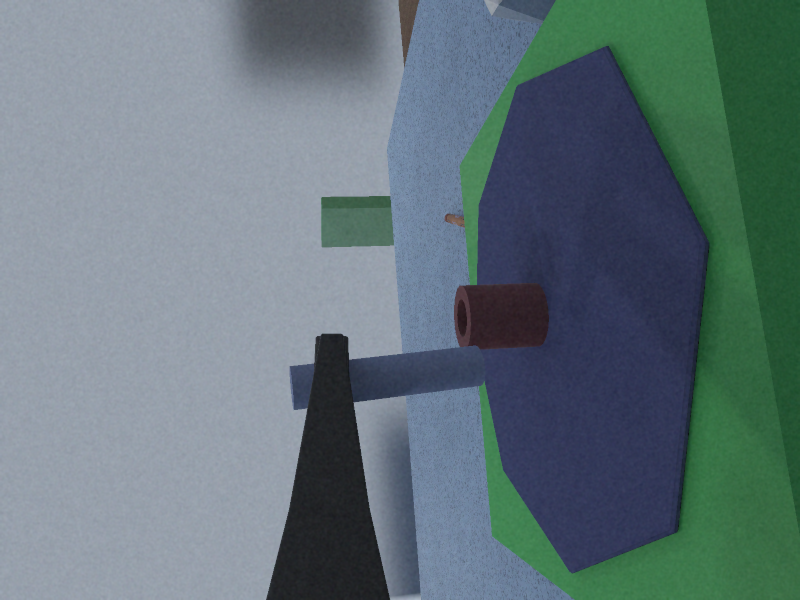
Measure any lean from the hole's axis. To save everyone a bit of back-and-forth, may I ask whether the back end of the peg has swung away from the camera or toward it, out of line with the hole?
Toward
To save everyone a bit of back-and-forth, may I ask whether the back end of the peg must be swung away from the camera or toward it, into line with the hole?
Away
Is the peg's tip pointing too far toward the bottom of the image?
No
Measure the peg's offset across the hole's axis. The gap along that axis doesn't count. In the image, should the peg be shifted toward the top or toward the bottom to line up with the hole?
Toward the top
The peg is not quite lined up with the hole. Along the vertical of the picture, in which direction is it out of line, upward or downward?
Downward
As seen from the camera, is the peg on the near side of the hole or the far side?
near
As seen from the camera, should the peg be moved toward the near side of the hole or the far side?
far
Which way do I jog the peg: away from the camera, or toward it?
away
